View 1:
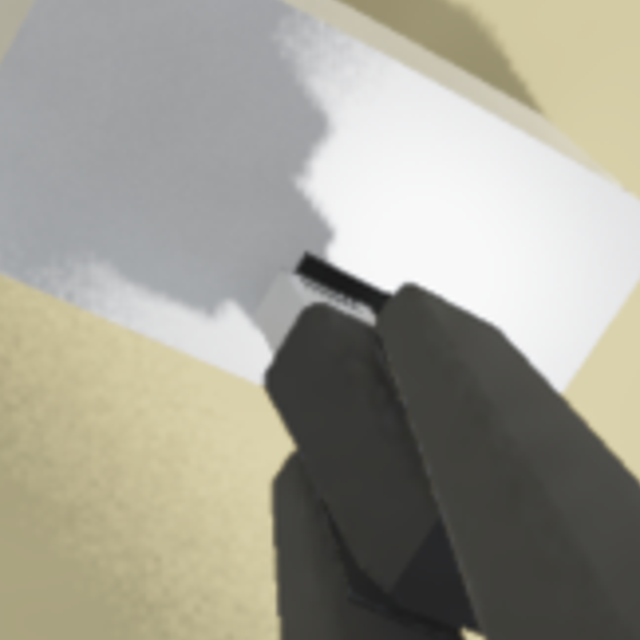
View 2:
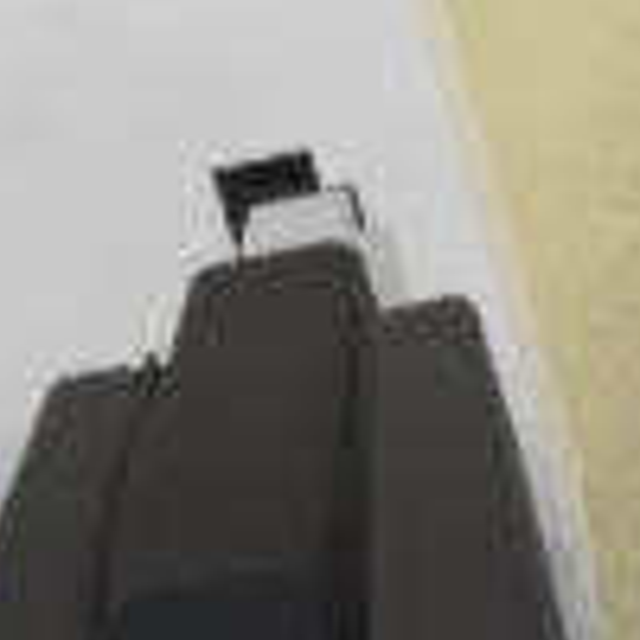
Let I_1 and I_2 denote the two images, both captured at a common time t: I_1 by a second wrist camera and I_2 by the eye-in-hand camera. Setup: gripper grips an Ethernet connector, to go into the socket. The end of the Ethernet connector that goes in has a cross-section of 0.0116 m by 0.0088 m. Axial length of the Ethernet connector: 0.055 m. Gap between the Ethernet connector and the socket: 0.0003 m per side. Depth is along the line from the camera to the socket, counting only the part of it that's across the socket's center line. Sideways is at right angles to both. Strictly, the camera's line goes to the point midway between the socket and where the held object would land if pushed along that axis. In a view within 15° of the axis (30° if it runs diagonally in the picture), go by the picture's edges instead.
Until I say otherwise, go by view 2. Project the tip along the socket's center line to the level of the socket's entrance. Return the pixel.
(322, 260)
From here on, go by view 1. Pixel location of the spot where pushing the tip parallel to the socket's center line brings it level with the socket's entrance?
(306, 305)
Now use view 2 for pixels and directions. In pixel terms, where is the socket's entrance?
(283, 235)
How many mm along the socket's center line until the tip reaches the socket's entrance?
1.9 mm
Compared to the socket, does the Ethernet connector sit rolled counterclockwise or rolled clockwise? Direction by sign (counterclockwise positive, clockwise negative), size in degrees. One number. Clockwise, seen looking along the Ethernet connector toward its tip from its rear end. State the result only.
0
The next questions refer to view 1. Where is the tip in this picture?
(310, 312)
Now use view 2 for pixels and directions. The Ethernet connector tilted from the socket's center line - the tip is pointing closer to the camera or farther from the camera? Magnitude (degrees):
Closer, 1°
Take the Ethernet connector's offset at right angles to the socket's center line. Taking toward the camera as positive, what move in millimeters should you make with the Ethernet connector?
1.6 mm
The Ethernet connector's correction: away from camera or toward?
Toward the camera.
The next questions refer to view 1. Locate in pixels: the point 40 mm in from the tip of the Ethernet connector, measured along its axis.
(428, 491)
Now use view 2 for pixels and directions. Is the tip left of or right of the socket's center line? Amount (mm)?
Right, 2.9 mm
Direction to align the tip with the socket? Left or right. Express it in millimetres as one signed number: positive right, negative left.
-2.9
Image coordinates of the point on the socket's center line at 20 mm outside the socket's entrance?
(267, 354)
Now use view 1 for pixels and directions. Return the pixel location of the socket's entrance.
(334, 298)
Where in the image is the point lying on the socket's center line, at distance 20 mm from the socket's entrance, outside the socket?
(385, 381)
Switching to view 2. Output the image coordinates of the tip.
(321, 271)
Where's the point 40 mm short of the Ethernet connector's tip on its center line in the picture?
(270, 556)
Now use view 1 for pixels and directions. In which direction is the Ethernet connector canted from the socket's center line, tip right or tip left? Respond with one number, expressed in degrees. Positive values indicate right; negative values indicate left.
-2
